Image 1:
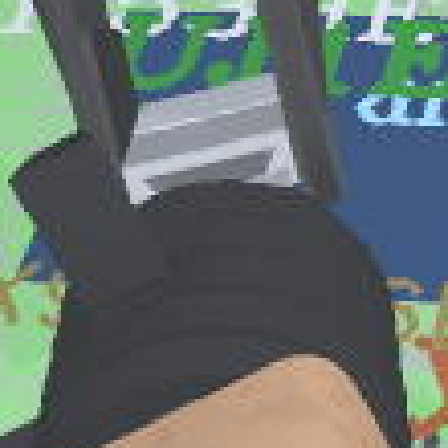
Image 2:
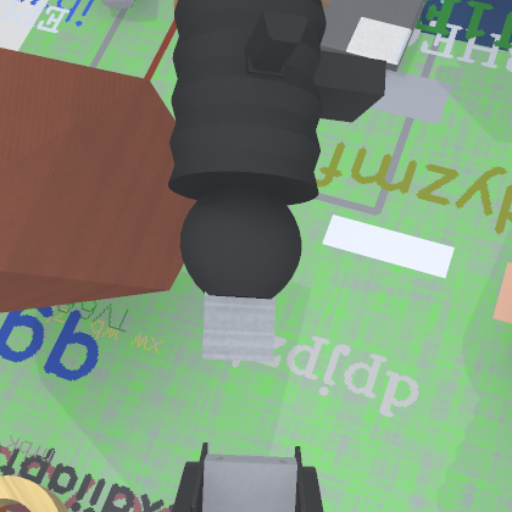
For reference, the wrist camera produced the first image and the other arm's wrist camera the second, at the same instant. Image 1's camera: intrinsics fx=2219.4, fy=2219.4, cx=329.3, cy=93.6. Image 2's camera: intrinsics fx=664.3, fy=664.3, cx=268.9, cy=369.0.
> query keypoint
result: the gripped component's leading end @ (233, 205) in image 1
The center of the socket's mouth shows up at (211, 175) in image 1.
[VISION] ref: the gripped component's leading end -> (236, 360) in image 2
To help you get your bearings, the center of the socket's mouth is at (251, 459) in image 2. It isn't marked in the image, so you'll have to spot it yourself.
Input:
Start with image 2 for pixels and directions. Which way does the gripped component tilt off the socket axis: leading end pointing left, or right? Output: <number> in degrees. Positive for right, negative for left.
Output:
0
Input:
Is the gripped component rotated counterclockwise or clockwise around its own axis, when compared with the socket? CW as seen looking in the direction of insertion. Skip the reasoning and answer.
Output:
Counterclockwise
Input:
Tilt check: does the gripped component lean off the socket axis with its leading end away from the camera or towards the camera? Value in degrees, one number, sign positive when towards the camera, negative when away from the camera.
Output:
4
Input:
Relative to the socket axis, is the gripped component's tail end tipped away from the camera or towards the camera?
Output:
Away
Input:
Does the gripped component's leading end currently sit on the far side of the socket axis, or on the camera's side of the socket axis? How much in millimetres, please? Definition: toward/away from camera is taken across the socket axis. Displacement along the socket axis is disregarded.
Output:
Camera's side, 1 mm
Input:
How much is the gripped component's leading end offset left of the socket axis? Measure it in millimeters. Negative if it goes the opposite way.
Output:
3
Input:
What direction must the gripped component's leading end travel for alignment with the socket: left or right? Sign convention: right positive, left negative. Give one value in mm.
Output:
3
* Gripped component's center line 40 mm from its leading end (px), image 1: (224, 428)
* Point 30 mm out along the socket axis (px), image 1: (193, 287)
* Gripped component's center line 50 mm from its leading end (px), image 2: (250, 34)
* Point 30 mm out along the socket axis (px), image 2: (259, 271)
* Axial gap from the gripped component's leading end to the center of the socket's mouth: 16 mm
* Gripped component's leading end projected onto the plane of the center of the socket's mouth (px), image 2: (232, 460)
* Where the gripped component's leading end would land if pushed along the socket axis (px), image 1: (239, 152)
